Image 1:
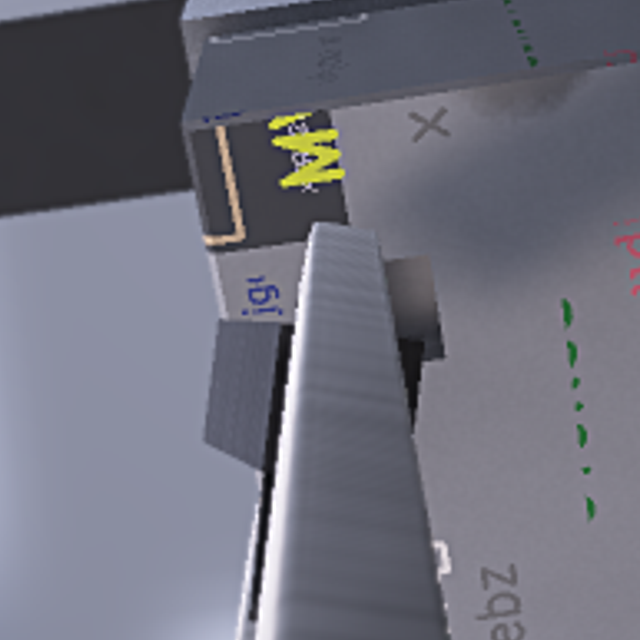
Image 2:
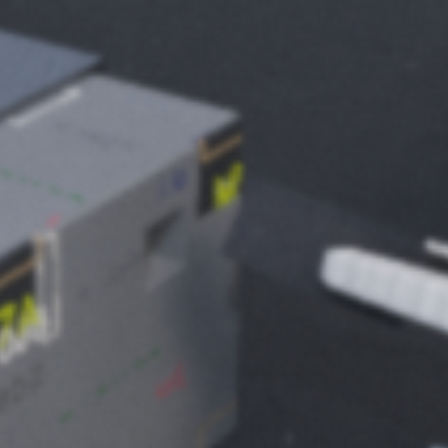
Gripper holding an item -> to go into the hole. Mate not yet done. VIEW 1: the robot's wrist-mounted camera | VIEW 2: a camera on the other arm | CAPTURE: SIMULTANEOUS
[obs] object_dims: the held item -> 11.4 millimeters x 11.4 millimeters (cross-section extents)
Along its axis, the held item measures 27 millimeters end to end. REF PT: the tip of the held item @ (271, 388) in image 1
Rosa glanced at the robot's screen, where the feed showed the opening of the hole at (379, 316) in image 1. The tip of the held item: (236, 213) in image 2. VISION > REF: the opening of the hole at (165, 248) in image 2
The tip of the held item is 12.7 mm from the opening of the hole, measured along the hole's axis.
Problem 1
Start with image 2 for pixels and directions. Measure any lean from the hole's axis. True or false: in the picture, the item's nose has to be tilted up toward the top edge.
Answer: False
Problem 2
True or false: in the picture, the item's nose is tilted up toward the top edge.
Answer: True
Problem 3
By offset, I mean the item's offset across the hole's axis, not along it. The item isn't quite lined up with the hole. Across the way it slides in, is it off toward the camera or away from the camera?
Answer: toward
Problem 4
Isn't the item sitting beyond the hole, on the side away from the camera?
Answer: No
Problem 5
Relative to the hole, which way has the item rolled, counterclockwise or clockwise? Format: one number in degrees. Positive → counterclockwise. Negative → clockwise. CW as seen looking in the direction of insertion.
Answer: -20
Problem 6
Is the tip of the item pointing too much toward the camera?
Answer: Yes
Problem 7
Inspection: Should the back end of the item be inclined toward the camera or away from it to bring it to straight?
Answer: The back end should be inclined 29° toward the camera.
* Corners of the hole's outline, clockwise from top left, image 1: (311, 271), (429, 254), (445, 358), (330, 375)
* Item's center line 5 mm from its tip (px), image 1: (282, 391)
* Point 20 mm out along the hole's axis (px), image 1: (385, 413)
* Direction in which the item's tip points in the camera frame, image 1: [-0.30, 0.18, 0.94]
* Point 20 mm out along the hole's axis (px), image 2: (276, 288)
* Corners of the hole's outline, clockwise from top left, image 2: (143, 230), (186, 203), (185, 266), (144, 293)
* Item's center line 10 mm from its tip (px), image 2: (300, 239)
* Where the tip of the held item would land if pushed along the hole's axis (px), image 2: (166, 190)
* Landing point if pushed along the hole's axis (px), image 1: (275, 328)
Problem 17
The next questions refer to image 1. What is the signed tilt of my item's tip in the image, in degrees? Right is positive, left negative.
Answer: -14°
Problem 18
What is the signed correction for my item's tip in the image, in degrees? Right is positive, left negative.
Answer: 14°
